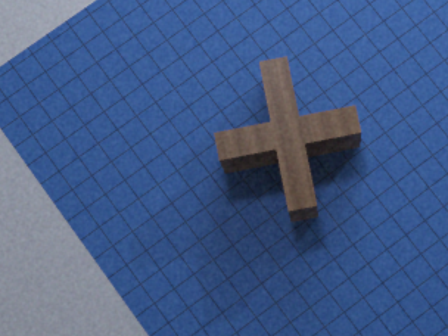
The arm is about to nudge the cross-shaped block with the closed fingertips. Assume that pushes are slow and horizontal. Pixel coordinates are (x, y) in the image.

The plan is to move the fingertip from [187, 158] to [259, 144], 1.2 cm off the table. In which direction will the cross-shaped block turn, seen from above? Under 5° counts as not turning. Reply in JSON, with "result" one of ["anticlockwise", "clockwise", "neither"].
{"result": "neither"}
